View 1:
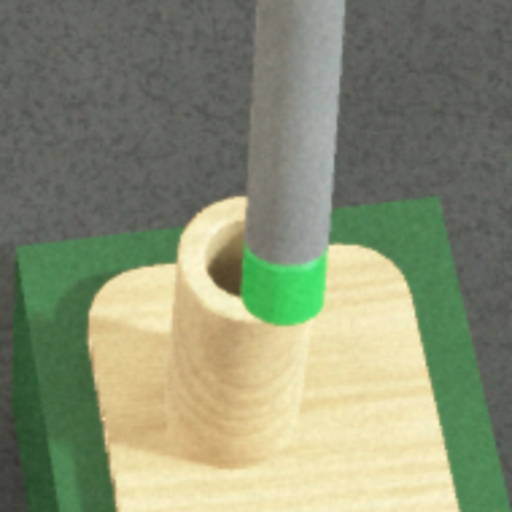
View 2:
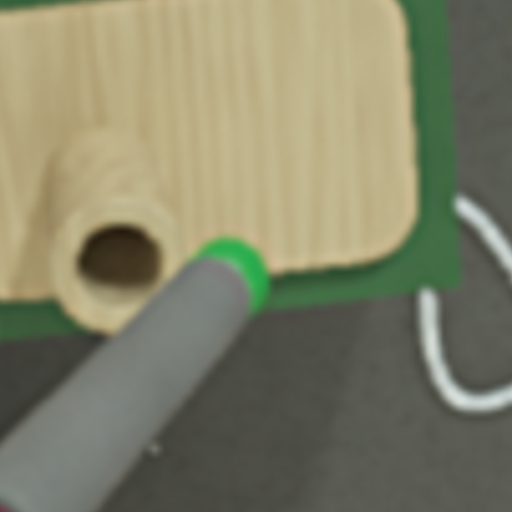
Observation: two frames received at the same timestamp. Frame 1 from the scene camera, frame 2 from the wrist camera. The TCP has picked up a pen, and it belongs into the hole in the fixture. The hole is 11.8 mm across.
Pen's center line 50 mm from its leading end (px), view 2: x=106, y=414
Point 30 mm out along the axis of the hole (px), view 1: x=264, y=138

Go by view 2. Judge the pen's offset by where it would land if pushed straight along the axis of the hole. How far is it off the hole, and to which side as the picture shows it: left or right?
13.7 mm to the right

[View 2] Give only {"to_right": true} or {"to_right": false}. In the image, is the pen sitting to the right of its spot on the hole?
{"to_right": true}
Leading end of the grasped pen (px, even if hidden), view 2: x=231, y=274
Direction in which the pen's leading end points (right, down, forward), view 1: [-0.01, 0.81, 0.58]

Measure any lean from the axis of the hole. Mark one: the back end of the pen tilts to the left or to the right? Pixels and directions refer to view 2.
left
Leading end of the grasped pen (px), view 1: x=282, y=304
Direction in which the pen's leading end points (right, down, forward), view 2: [0.44, -0.27, 0.85]
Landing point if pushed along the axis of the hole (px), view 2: x=220, y=247
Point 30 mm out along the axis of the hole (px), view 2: x=135, y=345
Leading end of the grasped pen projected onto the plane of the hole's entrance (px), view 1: x=276, y=348
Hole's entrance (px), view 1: x=249, y=257
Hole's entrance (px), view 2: x=119, y=266

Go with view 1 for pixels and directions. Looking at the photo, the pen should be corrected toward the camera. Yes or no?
No

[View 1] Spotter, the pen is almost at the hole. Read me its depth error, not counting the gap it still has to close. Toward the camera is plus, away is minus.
+12.8 mm
